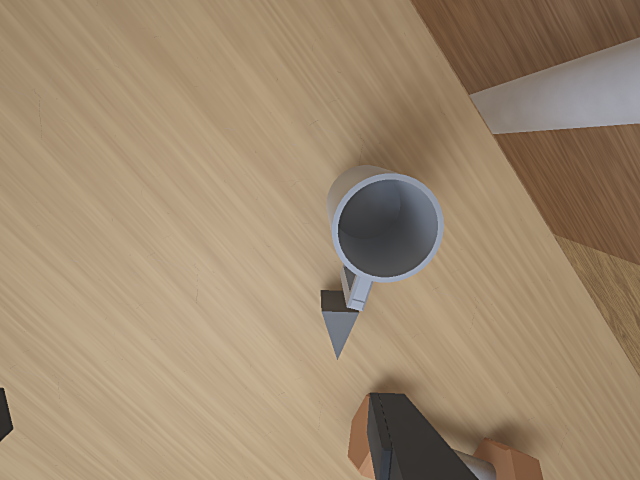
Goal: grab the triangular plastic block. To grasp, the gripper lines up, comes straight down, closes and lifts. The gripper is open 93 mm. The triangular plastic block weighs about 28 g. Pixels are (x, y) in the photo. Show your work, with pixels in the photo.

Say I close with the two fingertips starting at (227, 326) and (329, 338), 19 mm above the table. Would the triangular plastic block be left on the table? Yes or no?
Way in: a finger hits the triangular plastic block at (333, 348).
Answer: Yes
